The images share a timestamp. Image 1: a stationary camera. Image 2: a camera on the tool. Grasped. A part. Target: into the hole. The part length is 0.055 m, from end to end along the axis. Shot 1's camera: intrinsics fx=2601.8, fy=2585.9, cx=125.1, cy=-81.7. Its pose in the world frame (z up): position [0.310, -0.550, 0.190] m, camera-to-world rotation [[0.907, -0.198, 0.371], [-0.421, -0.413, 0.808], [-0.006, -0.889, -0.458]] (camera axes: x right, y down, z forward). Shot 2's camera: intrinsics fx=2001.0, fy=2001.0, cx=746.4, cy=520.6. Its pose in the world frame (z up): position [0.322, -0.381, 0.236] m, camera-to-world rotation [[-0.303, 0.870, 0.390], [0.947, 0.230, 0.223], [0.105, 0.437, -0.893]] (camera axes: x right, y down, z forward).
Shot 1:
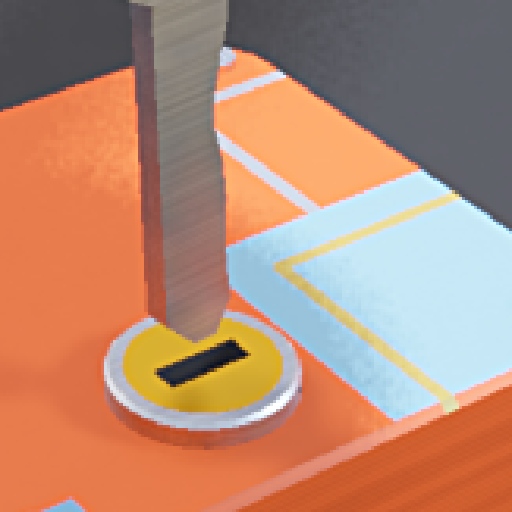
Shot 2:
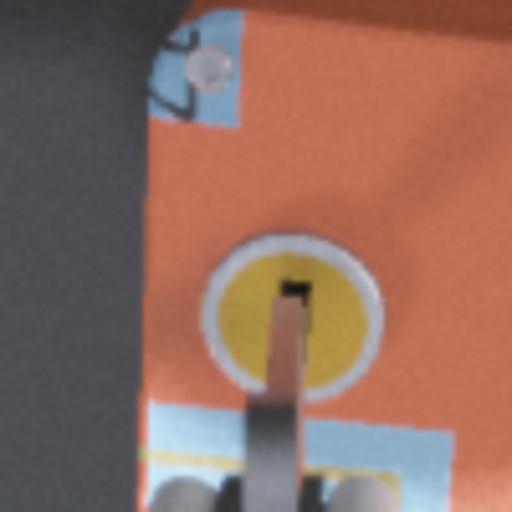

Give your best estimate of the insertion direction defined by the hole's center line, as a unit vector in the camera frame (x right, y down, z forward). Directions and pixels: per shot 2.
[-0.10, -0.44, 0.89]
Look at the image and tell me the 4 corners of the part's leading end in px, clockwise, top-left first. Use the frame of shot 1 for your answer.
[173, 331], [195, 321], [215, 333], [194, 344]
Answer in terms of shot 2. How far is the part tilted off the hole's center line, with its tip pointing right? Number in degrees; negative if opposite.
-4
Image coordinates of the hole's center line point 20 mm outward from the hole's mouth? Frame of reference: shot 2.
[271, 401]
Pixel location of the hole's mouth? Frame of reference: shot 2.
[293, 322]
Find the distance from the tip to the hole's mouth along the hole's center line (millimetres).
3.7
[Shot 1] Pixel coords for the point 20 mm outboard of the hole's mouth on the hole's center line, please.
[204, 173]
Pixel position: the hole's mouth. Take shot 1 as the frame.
[202, 363]
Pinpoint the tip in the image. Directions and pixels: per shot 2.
[290, 328]
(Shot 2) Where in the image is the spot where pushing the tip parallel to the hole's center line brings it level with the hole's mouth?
[293, 314]
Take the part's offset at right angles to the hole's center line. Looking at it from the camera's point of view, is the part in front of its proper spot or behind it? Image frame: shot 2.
front
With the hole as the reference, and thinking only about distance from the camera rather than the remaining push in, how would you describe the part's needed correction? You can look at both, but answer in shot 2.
Further from the camera
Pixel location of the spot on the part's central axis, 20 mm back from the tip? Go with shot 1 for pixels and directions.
[185, 132]
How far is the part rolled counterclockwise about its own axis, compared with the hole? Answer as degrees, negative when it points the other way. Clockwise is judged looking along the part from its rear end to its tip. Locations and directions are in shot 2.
+6
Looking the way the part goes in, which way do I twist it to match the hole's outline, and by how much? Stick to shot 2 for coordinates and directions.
Clockwise, 6°
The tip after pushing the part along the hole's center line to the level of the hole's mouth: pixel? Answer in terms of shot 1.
[194, 366]
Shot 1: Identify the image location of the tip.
[194, 332]
